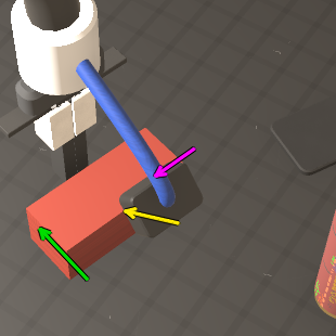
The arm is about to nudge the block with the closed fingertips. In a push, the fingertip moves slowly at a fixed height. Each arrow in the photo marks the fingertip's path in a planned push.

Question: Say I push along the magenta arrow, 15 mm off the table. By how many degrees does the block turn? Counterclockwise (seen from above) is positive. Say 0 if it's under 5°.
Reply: 0
